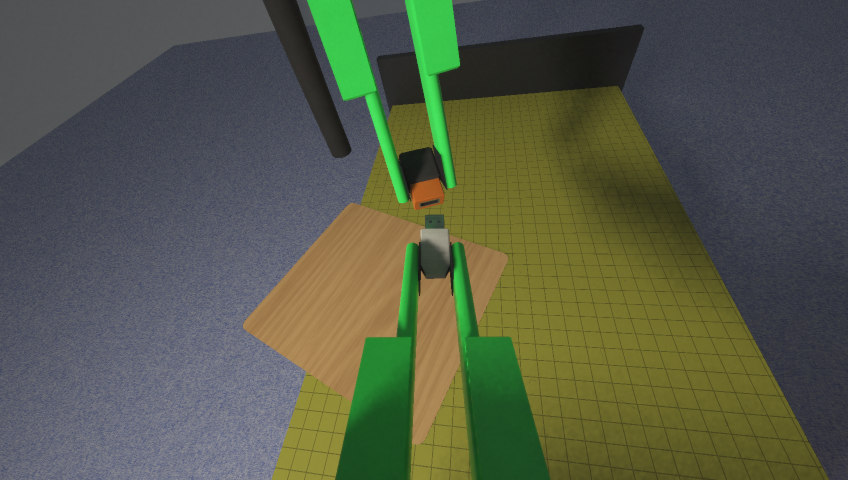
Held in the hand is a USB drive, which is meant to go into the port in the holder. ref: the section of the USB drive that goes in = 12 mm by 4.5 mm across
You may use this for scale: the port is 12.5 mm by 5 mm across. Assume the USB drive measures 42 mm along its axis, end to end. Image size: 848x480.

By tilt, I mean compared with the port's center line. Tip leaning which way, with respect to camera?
Away from the camera.

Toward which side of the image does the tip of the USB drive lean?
Right

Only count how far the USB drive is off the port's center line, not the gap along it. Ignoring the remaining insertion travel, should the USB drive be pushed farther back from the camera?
Yes.

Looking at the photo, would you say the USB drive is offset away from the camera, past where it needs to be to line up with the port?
No
